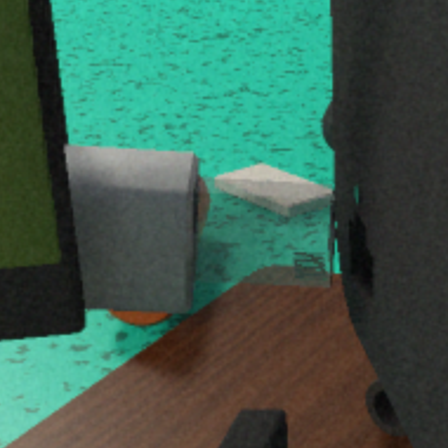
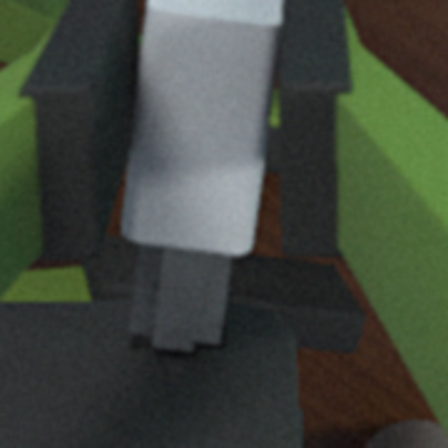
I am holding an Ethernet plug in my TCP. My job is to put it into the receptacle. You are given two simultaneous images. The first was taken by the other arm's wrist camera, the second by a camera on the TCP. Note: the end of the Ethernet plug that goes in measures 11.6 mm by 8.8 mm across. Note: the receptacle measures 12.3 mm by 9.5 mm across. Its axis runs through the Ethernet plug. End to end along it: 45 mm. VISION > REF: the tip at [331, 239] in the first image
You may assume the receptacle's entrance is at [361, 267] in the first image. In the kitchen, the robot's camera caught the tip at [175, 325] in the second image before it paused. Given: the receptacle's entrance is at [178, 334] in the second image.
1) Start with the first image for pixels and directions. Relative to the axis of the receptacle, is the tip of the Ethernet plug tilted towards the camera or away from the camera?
towards

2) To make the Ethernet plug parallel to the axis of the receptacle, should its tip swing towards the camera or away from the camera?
away
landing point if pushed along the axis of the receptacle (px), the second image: [176, 348]

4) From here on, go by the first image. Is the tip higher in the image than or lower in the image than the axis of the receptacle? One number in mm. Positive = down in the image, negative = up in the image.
-3

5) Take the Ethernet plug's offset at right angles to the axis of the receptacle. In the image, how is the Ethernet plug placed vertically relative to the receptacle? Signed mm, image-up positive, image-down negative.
+3 mm
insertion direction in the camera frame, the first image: [0.97, -0.11, 0.22]
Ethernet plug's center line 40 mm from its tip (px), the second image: [212, 39]
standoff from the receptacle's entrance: 3 mm

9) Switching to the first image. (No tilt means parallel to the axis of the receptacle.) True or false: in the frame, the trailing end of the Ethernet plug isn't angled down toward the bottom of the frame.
True

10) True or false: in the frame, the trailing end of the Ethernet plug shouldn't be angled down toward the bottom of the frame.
False

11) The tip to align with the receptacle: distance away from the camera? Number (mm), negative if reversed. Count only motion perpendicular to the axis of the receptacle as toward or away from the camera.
1
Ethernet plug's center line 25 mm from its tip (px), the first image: [102, 227]
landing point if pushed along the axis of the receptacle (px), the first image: [360, 236]
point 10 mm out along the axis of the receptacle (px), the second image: [176, 264]
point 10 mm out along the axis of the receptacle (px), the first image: [273, 275]
